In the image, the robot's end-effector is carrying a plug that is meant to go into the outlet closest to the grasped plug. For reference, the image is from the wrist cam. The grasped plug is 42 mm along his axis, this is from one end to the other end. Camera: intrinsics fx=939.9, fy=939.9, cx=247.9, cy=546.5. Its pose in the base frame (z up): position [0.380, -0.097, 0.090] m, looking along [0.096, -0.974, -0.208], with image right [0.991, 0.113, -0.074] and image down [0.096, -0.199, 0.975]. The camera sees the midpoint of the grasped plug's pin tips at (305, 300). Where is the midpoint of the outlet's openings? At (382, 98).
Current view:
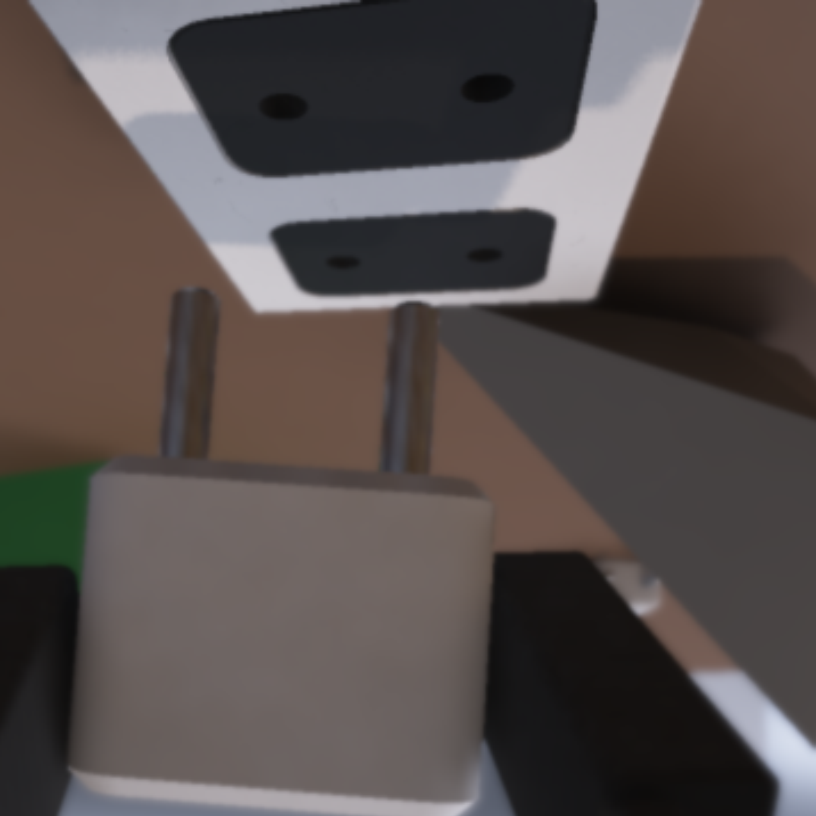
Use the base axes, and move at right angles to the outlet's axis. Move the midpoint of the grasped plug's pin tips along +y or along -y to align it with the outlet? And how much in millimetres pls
4.3 mm -y

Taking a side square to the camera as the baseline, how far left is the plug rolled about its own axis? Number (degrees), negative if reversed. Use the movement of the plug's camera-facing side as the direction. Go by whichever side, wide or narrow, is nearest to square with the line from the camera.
0

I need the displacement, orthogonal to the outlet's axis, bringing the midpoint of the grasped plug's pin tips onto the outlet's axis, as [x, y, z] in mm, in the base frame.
[7.3, -4.3, -1.0]

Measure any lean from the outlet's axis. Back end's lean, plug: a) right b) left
b

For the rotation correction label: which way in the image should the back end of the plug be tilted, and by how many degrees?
Right, 2°

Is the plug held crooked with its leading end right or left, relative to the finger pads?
right

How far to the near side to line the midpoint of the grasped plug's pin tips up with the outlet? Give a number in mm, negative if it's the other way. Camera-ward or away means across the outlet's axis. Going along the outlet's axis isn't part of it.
-5.7

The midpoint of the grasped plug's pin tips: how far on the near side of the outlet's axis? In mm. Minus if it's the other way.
+5.7

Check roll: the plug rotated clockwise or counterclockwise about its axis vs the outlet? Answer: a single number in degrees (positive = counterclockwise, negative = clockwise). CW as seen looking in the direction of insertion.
-12

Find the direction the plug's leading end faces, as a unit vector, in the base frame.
[-0.02, 0.14, -0.99]

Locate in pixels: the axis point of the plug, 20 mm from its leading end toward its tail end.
(288, 529)

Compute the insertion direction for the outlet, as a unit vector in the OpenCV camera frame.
[0.04, -1.00, 0.07]

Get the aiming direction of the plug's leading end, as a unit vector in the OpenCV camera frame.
[0.07, -1.00, 0.07]

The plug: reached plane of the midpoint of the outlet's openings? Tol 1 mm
no

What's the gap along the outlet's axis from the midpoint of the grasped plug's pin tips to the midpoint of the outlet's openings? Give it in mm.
21.4 mm

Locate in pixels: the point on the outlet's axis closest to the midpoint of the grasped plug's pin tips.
(375, 321)

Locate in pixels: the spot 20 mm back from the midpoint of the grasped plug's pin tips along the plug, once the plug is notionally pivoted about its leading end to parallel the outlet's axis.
(296, 529)

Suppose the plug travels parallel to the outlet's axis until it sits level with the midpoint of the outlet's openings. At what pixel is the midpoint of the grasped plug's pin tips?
(313, 63)
